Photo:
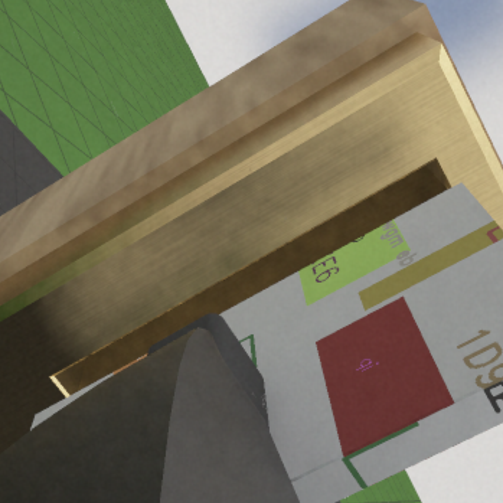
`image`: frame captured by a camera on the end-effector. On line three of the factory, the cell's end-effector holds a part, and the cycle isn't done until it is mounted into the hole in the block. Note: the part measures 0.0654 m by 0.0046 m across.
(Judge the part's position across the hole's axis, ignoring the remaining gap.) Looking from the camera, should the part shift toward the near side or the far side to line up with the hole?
Far side
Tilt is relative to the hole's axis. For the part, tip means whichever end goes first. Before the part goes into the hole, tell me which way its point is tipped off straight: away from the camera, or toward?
Toward
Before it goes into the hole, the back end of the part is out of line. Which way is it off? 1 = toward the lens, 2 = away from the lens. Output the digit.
2
